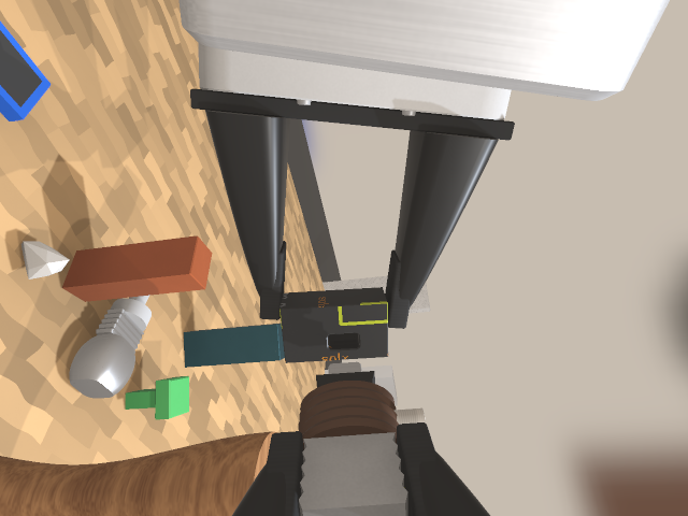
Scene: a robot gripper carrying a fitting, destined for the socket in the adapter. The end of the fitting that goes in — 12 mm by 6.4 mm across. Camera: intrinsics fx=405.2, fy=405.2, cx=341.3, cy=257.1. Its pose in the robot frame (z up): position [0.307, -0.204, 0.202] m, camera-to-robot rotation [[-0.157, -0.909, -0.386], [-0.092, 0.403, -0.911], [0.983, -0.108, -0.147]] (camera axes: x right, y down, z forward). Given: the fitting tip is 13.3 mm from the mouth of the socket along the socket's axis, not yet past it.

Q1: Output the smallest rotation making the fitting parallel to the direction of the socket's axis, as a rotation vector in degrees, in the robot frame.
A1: [0, 0, 0]

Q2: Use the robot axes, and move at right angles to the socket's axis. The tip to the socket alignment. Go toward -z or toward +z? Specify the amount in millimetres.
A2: 0.5 mm +z

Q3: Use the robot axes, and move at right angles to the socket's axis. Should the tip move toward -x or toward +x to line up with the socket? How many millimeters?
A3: 4.1 mm +x

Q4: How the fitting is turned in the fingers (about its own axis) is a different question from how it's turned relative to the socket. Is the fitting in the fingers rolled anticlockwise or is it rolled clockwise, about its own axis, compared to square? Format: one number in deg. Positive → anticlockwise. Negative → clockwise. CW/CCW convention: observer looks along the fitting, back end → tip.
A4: 0

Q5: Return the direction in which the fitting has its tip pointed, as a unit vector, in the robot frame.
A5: [-0.08, -0.99, -0.14]

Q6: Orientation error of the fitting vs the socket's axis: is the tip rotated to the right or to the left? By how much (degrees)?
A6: 0°

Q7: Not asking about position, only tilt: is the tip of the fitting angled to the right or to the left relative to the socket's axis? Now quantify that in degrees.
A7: 0°

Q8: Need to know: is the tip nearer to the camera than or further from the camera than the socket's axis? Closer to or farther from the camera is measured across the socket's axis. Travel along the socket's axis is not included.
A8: further
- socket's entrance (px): (343, 341)
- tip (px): (345, 369)
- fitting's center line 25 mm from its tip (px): (348, 415)
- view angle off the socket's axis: 30°
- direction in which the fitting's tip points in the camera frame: [-0.03, -0.31, 0.95]
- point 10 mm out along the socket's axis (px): (344, 355)
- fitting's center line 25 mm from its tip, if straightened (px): (348, 415)
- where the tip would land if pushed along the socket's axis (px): (343, 350)
